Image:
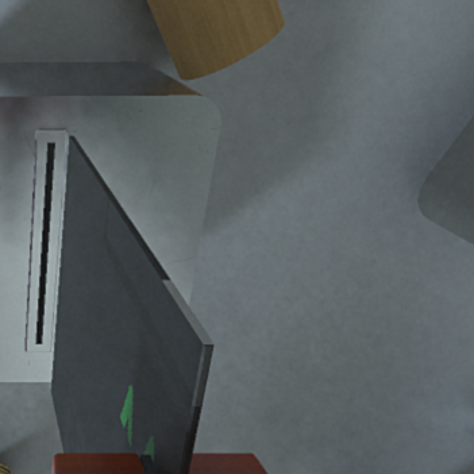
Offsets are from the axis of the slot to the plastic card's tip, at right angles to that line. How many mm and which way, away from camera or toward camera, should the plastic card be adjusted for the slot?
11 mm away from the camera.
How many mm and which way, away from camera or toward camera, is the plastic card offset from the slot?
11 mm toward the camera.
